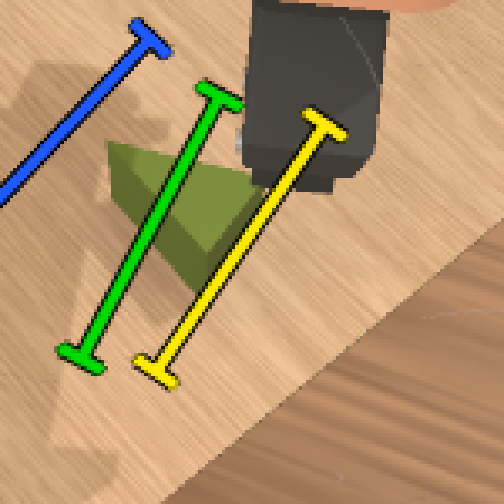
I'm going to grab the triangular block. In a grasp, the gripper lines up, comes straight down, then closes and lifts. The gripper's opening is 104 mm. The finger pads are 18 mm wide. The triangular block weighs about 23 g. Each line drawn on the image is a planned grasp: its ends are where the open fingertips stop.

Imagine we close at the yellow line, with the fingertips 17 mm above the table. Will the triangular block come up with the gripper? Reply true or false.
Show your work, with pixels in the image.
Open fingertips: (155, 371) and (325, 124)
Way in: clear.
The fingers overlap it by 15 mm from their tips.
Width at the pads: 32 mm
Once gripped, the pads press on it head-on.
Weight: about 23 g
Center of mass: (192, 218), 15 mm horizontally from the middle of where it's gripped
The pads can hold that.
Answer: true
